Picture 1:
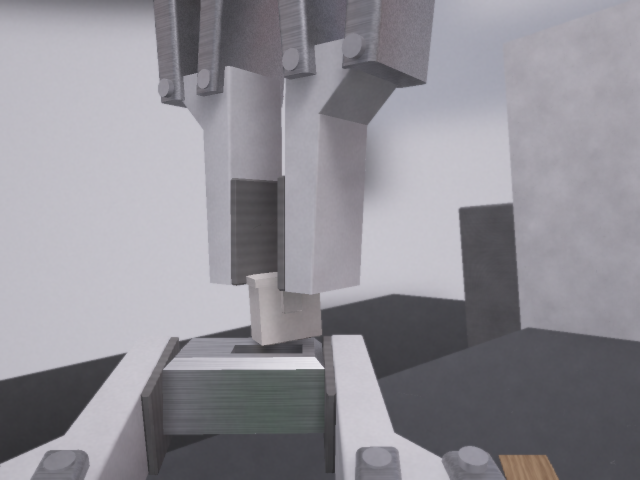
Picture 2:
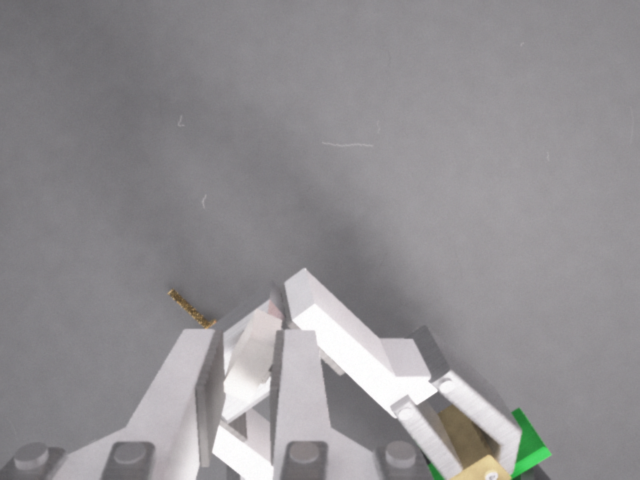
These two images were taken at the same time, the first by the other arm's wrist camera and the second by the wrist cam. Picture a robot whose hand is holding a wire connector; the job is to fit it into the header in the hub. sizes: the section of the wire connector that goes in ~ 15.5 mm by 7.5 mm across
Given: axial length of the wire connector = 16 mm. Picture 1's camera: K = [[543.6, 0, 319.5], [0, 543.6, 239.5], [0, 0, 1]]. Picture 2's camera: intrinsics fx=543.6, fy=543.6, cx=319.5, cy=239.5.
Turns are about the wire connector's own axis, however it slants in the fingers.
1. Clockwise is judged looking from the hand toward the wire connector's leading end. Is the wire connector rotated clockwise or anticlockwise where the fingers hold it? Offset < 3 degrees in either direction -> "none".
clockwise
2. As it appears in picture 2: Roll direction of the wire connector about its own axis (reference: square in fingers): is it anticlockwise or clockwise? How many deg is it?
clockwise, 27.5 degrees
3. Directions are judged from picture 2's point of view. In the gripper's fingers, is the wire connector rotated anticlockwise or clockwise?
clockwise
